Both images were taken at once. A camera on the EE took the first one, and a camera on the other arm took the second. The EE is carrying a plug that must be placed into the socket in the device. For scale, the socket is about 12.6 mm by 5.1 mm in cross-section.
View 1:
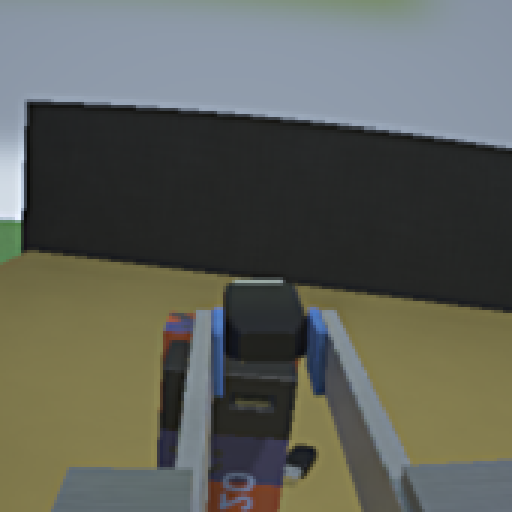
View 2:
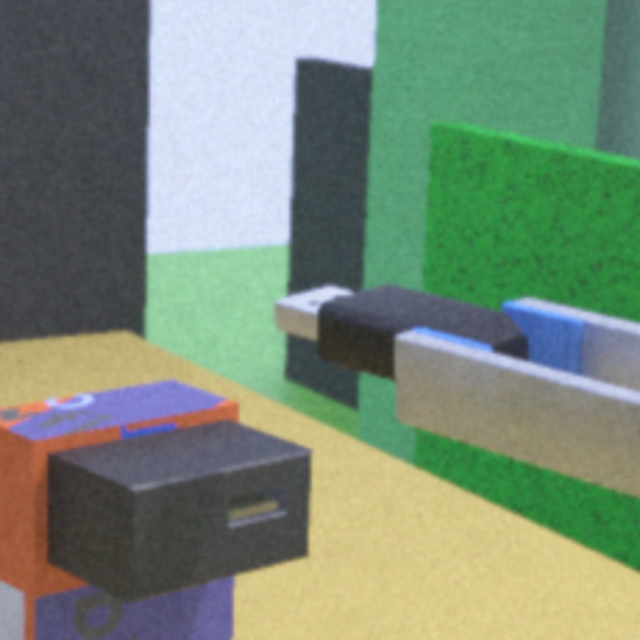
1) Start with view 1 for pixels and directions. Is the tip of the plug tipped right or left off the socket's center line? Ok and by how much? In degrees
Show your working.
Tip at (257, 288)
30 mm back along its center line: (264, 326)
If it were straight, that would be at (260, 326)
The difference has a component of 3.2 px right
At about 4.88 px/mm, that's 3.2 / 4.88 = 0.7 mm
Its tail end leans asin(0.7 / 30) = 1° that way, so its tip points left
So: Left, 1°

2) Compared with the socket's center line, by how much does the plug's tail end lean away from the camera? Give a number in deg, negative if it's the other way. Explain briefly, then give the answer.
Tip at (257, 288)
30 mm back along its center line: (264, 326)
If it were straight, that would be at (260, 326)
The difference has a component of 0.3 px away from the camera
At about 4.63 px/mm, that's 0.3 / 4.63 = 0.1 mm
Its tail end leans asin(0.1 / 30) = 0° that way
So: 0

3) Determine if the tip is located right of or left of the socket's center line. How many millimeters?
Right, 2.8 mm

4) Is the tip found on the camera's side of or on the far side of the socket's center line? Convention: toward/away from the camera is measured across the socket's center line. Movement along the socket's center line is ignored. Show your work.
View 1: tip at (257, 288), socket at (252, 401)
View 2: tip at (302, 307), socket at (258, 506)
Let g be the gap along the axis, d the offset away from view 1's camera, and s the offset to the right in view 1
s ≈ 2.8 mm
In view 1 it looks -27.8 mm out along the axis: 0.42 g + 0.91 d - 0.02 s = -27.8
In view 2 it looks -5.3 mm out along the axis: 0.68 g + 0.42 d + 0.6 s = -5.3
Solving: g = 12.0 mm, d = -36.0 mm
So: Camera's side

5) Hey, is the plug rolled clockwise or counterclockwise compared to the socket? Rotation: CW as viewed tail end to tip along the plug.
Counterclockwise

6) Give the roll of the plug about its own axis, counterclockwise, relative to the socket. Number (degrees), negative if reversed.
+5
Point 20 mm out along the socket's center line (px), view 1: (253, 434)
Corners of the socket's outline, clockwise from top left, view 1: (231, 391), (276, 395), (274, 411), (229, 408)
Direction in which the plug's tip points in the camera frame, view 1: [0.00, -0.27, 0.96]
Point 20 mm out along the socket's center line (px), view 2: (338, 538)
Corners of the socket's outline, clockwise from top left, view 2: (228, 498), (288, 485), (286, 514), (228, 527)
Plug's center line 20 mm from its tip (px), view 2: (392, 331)
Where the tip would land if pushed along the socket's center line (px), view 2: (252, 293)
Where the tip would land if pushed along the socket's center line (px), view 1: (256, 275)
